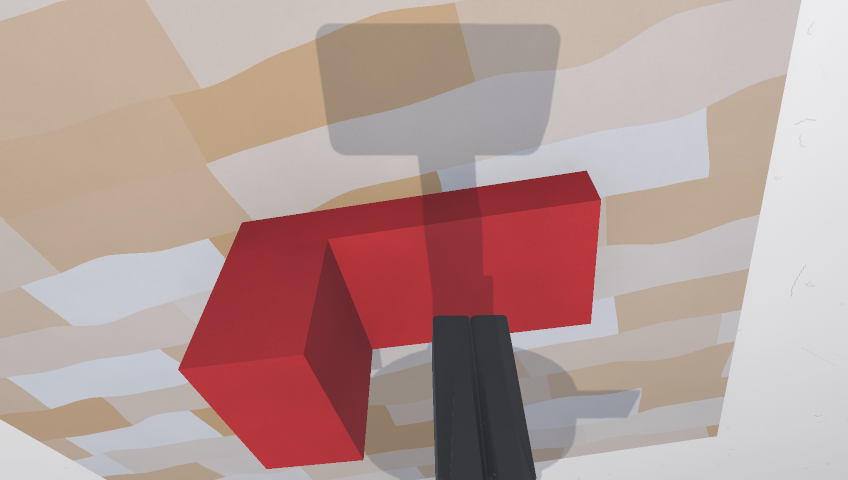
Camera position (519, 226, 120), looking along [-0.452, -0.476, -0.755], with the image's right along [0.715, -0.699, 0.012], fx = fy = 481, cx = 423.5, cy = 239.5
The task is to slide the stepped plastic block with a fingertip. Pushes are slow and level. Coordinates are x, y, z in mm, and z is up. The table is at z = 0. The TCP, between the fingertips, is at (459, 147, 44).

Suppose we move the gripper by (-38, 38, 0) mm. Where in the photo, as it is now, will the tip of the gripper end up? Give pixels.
(255, 338)

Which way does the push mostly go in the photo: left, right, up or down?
left

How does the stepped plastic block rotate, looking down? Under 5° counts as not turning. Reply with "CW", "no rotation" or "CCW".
CCW

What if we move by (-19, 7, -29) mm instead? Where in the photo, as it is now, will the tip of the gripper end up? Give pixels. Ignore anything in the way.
(398, 279)

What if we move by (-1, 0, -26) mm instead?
(457, 268)

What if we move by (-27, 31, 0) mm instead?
(305, 331)

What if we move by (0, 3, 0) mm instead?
(460, 333)
